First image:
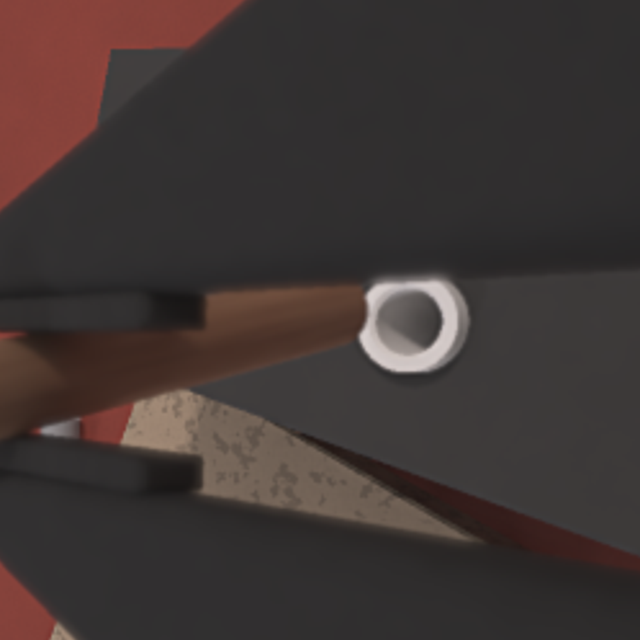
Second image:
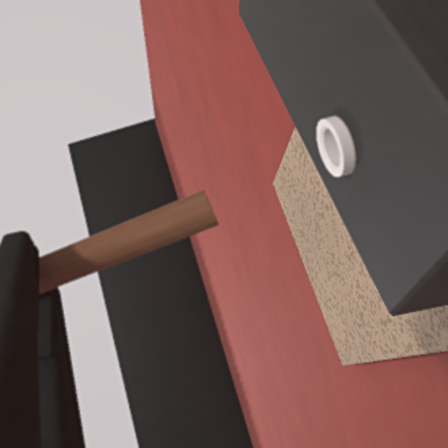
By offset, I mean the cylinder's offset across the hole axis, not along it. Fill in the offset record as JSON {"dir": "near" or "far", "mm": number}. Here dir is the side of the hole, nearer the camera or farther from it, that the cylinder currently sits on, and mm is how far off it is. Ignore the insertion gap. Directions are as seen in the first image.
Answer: {"dir": "near", "mm": 7.4}
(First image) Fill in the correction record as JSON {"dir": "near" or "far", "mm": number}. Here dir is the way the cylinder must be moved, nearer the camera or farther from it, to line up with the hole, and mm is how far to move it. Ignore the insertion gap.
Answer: {"dir": "far", "mm": 7.4}
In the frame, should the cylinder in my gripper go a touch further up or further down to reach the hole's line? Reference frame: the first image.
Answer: down
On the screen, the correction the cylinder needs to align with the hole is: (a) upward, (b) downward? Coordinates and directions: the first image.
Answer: (b) downward
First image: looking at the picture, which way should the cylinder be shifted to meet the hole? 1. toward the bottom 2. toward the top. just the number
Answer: 1
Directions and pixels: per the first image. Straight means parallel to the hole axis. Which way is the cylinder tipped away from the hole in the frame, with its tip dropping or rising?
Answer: rising
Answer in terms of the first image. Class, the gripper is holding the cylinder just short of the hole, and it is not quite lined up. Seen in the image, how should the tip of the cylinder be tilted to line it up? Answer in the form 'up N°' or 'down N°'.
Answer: down 11°
